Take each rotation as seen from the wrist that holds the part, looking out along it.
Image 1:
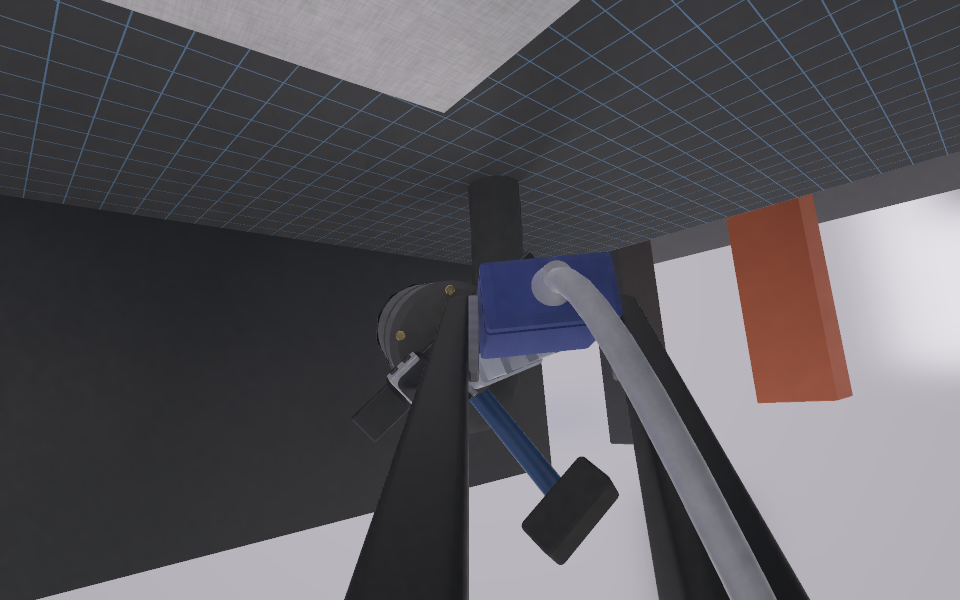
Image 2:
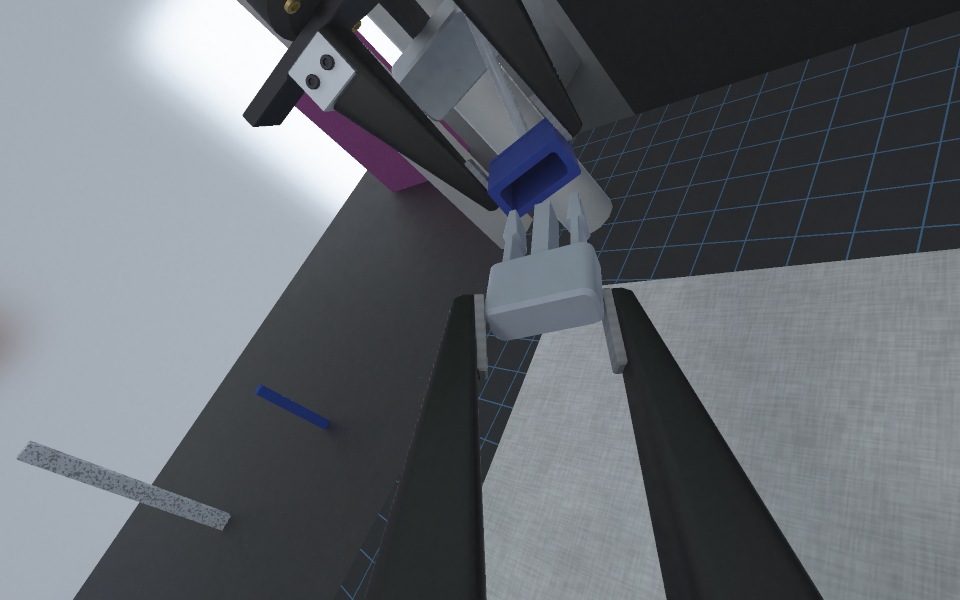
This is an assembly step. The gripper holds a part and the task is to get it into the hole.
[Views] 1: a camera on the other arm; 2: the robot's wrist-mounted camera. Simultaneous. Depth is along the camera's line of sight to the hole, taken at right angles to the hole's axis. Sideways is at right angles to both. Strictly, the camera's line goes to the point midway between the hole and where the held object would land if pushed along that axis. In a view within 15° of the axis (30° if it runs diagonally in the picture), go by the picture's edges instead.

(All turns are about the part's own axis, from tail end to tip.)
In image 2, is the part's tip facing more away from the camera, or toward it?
away

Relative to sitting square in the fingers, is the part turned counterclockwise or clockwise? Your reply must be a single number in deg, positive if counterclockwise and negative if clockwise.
22.4

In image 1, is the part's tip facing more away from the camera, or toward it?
toward

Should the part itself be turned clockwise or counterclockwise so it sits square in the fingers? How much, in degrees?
clockwise, 22.4°
